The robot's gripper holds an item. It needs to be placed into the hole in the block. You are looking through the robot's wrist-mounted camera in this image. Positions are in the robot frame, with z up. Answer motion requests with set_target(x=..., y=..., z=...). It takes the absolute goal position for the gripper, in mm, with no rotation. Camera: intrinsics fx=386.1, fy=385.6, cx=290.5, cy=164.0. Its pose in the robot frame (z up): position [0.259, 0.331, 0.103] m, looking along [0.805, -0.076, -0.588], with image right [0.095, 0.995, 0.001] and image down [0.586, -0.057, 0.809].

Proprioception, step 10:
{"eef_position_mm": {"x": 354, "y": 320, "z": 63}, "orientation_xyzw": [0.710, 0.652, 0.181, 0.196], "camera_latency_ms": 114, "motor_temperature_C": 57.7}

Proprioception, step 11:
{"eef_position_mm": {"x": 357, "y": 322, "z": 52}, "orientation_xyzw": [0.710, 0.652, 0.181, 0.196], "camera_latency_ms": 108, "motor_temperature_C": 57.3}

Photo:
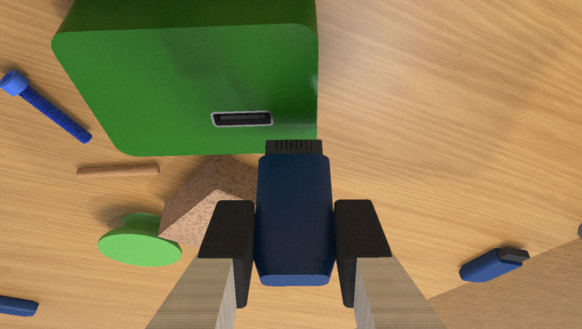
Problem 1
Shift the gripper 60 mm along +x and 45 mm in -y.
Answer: set_target(x=417, y=277, z=52)
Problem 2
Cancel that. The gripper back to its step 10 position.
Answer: set_target(x=354, y=320, z=63)
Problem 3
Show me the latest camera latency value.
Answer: 108 ms
